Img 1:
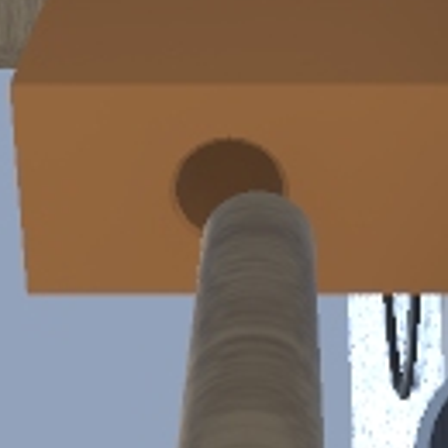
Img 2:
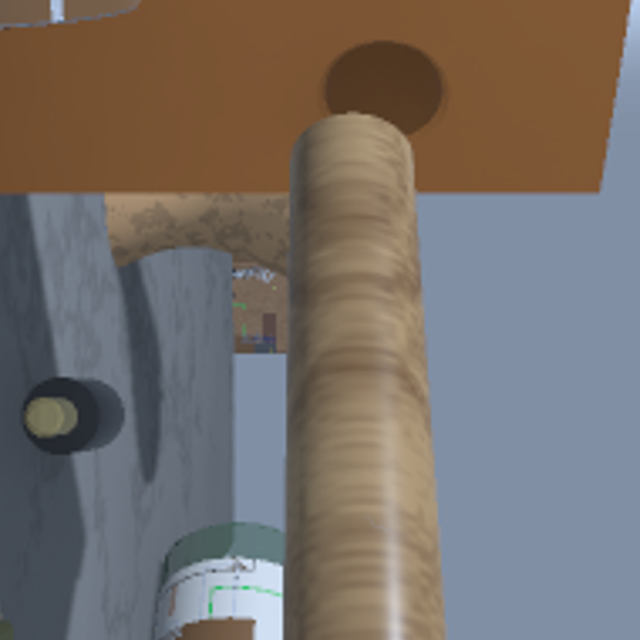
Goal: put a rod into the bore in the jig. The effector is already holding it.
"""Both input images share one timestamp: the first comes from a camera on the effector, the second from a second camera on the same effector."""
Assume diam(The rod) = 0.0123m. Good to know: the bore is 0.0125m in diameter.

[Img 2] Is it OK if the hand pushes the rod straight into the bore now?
Not yet. Move the rod 3.2 mm right and 0.7 mm to the far side. Then guide it straight in.
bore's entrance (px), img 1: (229,192)
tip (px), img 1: (258,243)
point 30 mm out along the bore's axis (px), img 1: (227,321)
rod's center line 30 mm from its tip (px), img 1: (253,383)
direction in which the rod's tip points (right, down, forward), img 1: [0.03, -0.44, 0.90]
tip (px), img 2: (351,162)
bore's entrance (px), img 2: (383,96)
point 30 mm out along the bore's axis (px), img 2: (385,295)
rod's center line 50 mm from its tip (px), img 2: (363,595)
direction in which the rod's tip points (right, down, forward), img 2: [-0.03, -0.78, 0.63]
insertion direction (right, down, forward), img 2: [0.00, -0.75, 0.66]
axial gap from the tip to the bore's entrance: 11.7 mm
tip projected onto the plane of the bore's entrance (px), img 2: (352,91)
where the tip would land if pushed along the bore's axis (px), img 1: (257,197)
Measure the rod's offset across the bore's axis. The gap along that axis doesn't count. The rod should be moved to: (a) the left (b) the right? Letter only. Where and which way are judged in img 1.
a
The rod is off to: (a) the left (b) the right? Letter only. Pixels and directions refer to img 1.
b
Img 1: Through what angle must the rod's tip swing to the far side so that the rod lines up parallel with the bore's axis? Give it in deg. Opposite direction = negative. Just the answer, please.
-2
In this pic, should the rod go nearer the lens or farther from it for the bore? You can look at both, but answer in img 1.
Nearer
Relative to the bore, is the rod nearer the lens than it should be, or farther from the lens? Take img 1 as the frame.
Farther
